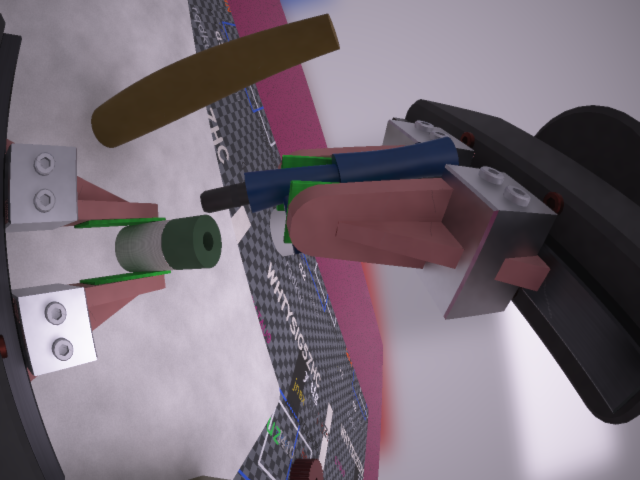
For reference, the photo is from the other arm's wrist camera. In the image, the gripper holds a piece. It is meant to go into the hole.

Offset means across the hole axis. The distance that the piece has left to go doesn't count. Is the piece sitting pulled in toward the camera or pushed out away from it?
Pulled in toward the camera, 19.5 mm.
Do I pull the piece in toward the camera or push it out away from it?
Push it out away from the camera, 19.5 mm.
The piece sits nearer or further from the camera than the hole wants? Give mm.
Nearer, 19.5 mm.
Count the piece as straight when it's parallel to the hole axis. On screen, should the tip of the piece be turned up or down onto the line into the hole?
up
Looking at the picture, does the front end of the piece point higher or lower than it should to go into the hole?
lower
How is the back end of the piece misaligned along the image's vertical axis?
Tilted up
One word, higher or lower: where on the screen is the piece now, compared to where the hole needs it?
higher
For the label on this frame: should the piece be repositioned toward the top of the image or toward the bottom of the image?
Bottom
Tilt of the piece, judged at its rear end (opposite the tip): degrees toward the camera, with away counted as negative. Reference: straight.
-21°
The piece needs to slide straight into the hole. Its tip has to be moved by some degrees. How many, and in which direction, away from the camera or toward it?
21 degrees, away from the camera.
